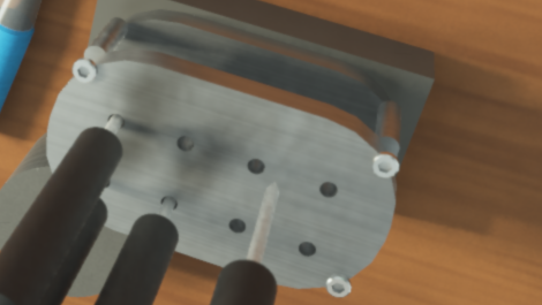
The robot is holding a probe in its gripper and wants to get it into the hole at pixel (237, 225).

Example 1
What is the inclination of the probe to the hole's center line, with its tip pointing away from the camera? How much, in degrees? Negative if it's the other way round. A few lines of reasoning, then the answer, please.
Tip at (274, 182)
30 mm back along its center line: (252, 264)
If it were straight, that would be at (250, 269)
The difference has a component of 5.4 px towards the camera
At about 4.88 px/mm, that's 5.4 / 4.88 = 1.1 mm
Its rear end leans asin(1.1 / 30) = 2° that way, so its tip points away from the camera
=> 2
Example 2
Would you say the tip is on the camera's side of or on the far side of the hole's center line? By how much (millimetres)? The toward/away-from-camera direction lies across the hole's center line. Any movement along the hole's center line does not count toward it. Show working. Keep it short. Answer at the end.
Tip at (274, 182), hole at (237, 225)
Gap along the axis ≈ 8.5 mm
Pushed straight in, it lands at (280, 162)
Its miss has a component of 73.3 px towards the camera
Scale that way ≈ 4.14 px/mm
Offset = 73.3 / 4.14 = 17.7 mm
=> Camera's side, 17.7 mm
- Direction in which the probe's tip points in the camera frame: [0.26, -0.37, 0.89]
